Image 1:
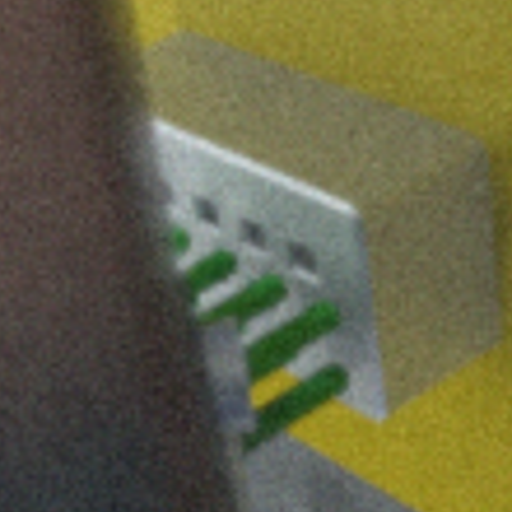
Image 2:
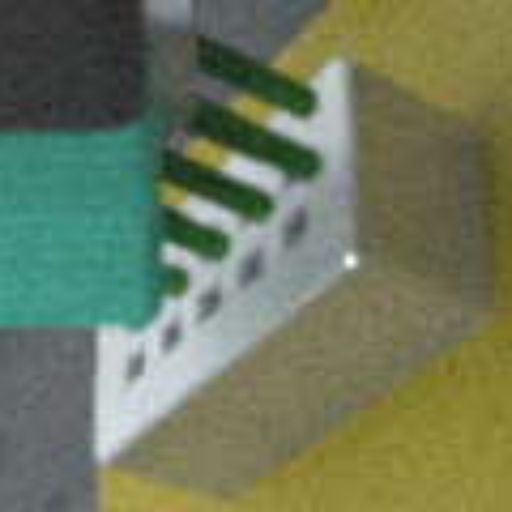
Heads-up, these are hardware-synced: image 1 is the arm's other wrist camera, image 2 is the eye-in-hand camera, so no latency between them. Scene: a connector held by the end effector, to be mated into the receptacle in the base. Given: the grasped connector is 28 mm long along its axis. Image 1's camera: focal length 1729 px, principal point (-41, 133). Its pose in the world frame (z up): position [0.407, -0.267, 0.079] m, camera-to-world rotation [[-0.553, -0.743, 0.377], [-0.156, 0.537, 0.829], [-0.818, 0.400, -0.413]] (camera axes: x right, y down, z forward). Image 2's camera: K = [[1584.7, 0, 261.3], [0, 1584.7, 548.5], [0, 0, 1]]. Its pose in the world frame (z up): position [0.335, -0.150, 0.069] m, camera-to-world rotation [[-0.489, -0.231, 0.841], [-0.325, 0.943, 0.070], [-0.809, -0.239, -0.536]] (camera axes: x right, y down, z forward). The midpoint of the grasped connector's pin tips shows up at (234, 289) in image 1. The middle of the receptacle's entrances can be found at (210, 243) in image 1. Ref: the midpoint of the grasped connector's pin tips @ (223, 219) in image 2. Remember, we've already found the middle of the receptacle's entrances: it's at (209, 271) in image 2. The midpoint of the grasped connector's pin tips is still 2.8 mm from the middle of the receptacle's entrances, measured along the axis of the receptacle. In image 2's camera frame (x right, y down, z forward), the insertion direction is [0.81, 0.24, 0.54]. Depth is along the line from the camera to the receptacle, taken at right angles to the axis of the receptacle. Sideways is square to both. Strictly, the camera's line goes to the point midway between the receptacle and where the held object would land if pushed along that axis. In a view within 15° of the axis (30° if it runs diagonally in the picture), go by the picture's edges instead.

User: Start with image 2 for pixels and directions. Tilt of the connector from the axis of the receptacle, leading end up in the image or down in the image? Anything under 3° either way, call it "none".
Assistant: none

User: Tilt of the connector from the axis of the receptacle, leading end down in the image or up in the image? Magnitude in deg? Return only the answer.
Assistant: 0.0°

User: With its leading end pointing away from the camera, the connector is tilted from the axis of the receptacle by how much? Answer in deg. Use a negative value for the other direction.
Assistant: 0.0

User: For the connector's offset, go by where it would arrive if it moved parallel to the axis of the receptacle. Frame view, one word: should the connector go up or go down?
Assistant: down

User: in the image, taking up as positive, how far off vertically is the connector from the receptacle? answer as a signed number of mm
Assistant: +3.8 mm

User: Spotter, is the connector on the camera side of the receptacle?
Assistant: Yes

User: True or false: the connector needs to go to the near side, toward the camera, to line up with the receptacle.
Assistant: False

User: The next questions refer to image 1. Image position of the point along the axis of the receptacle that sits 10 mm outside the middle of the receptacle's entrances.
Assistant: (104, 302)

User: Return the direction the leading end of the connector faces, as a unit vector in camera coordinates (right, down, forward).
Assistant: [0.82, -0.40, 0.41]

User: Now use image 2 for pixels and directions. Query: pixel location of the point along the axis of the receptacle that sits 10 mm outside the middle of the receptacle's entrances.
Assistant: (90, 223)

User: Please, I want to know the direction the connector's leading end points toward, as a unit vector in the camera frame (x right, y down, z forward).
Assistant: [0.81, 0.24, 0.54]

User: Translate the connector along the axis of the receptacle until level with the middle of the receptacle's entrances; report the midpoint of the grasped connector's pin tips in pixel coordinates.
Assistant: (256, 233)

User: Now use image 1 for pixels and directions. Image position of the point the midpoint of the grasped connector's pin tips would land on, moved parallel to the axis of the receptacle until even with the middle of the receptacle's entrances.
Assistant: (263, 272)

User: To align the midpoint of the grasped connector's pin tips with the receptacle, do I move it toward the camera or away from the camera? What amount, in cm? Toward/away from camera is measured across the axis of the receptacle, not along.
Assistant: Away, 0.44 cm

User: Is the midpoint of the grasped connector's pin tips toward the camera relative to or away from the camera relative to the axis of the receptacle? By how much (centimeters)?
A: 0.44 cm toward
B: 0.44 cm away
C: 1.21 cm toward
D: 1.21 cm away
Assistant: A
